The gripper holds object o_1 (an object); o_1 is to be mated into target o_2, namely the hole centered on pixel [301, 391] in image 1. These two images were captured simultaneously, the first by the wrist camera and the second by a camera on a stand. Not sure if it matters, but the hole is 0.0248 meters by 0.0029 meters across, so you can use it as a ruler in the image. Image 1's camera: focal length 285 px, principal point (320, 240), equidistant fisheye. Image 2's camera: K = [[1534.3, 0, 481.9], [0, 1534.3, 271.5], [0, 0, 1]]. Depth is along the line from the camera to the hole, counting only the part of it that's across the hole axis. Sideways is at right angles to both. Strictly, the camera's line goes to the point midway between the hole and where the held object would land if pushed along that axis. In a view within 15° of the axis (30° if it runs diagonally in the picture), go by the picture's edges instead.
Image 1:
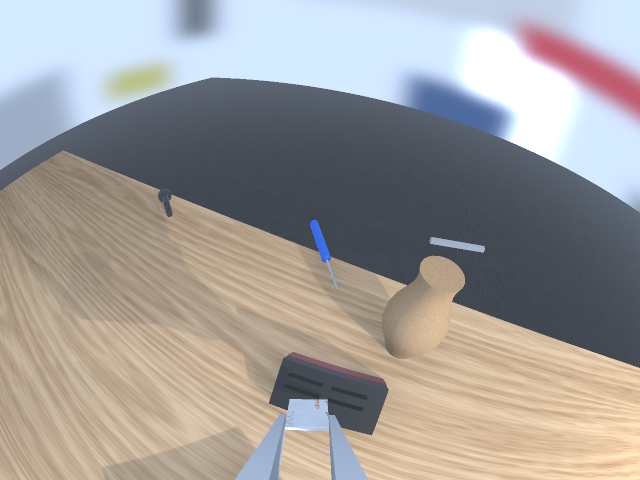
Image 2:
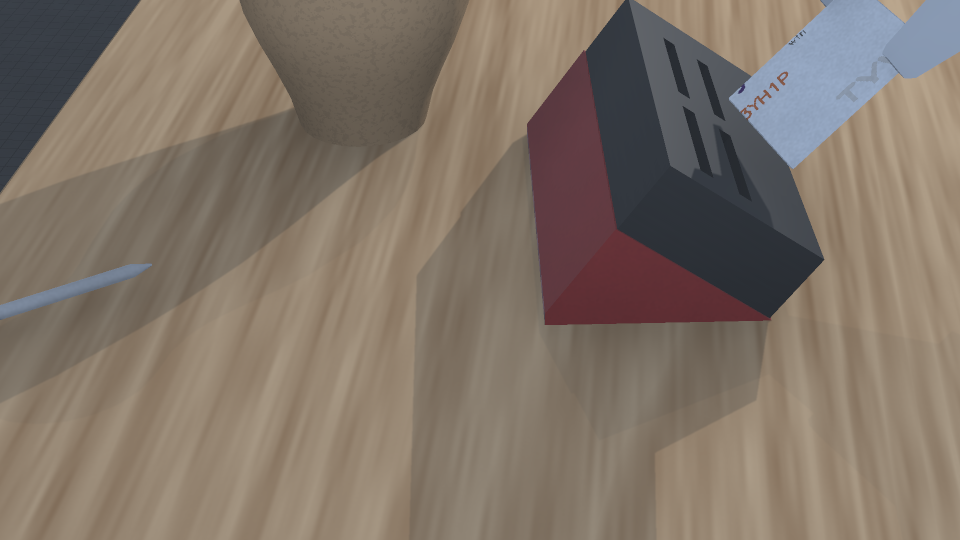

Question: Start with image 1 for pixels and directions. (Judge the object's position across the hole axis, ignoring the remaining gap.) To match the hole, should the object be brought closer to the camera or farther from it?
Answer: Closer
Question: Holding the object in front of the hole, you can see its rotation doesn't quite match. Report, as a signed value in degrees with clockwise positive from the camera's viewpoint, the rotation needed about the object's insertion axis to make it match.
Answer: +16 degrees
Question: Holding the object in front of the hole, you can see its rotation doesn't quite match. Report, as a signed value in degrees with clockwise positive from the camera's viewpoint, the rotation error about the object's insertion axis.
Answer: -16 degrees
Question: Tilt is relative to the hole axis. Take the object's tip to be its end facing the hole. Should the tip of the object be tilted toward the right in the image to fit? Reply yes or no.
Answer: yes
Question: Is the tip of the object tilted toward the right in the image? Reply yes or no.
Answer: no
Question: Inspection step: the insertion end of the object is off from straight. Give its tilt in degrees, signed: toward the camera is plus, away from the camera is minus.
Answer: 10°
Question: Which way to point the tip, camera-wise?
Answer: Away from the camera.
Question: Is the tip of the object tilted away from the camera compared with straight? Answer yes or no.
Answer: no
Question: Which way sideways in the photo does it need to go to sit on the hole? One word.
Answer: left
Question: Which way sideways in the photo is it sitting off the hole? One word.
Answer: right
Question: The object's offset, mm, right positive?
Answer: 7.3 mm
